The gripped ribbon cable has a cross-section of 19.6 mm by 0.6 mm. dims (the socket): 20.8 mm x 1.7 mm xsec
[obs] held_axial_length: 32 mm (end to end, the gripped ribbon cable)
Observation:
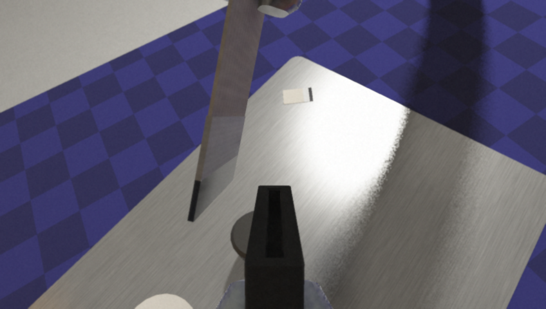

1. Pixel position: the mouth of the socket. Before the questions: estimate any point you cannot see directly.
[274, 213]
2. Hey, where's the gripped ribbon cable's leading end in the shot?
[215, 195]
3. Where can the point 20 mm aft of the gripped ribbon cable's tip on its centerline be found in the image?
[246, 31]
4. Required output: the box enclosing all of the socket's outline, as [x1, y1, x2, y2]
[264, 188, 284, 255]
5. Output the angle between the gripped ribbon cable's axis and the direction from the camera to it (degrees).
73°
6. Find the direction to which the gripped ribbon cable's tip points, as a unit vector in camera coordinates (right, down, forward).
[-0.20, 0.97, 0.12]
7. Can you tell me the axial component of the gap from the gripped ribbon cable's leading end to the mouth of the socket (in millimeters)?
2 mm
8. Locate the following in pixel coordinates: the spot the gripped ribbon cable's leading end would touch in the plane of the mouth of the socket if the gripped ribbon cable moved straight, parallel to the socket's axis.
[216, 209]
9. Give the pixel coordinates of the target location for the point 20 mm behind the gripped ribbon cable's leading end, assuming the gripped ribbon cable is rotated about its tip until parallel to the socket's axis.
[210, 26]
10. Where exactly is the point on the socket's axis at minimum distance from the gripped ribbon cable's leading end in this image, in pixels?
[274, 198]
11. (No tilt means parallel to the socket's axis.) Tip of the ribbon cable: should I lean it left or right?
Right.
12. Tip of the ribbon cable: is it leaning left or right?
Left.
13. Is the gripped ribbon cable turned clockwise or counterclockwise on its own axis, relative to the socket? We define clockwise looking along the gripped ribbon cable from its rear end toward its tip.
Clockwise
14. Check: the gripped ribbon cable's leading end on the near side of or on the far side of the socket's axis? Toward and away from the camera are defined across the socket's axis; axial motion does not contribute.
Far side
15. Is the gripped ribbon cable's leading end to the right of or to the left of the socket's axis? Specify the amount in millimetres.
Left, 7 mm
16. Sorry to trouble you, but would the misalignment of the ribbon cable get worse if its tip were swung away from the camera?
No
